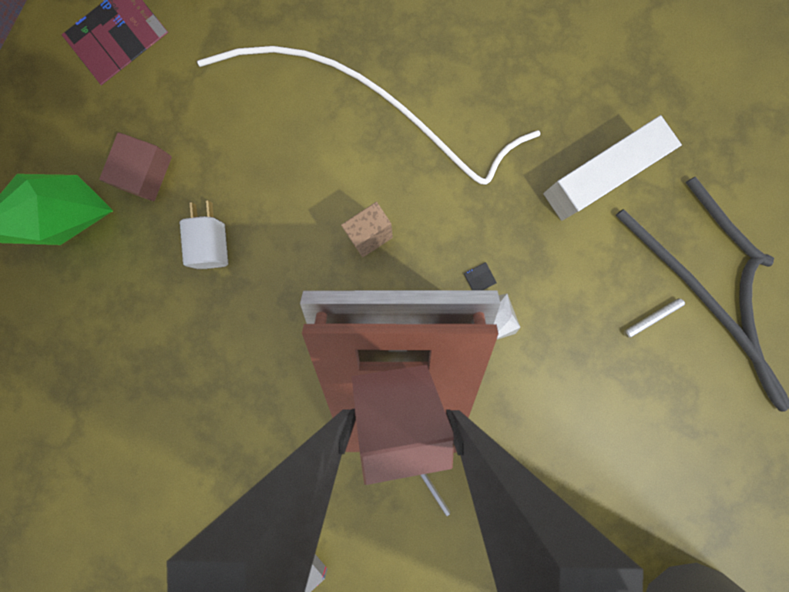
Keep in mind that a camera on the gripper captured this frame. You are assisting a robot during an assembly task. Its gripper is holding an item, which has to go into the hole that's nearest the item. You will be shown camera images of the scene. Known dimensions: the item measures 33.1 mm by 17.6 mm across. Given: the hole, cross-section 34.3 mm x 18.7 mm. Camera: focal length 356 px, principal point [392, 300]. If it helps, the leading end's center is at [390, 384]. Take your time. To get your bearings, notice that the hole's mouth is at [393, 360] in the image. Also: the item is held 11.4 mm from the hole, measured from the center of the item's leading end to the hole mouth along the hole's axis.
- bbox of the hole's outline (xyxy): [354, 349, 431, 370]
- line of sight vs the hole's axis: 59°
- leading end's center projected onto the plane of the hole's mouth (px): [390, 361]
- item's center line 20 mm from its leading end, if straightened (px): [389, 428]
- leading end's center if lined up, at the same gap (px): [393, 383]
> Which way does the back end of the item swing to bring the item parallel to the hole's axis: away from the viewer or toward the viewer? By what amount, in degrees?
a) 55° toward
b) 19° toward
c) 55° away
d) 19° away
d
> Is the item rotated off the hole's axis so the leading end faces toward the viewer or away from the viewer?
away
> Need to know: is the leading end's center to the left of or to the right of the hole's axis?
left
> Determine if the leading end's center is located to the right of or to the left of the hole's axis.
left
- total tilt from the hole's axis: 22°
